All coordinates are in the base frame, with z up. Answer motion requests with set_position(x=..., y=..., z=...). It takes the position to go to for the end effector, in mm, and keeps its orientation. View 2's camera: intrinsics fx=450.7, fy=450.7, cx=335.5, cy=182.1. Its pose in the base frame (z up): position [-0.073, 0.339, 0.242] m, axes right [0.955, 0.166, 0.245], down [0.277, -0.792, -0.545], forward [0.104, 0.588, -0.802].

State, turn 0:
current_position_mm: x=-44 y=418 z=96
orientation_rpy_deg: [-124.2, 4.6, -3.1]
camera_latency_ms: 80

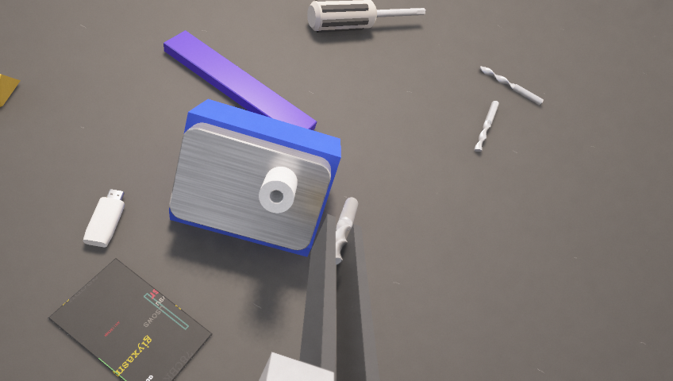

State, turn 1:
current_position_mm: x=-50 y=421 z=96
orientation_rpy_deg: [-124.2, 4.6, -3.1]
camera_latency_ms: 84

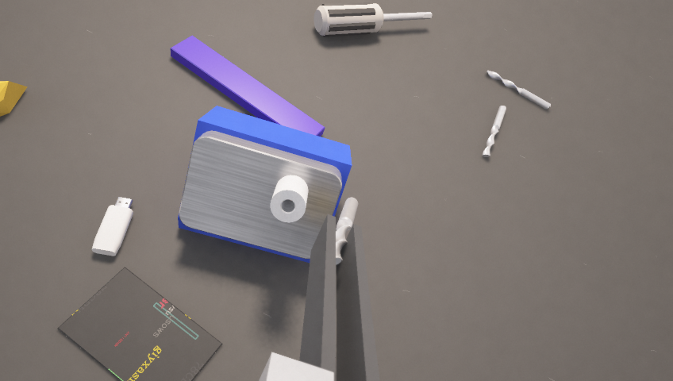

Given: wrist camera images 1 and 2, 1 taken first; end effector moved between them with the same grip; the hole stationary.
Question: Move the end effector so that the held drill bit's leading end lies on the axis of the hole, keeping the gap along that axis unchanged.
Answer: set_position(x=-78, y=415, z=87)
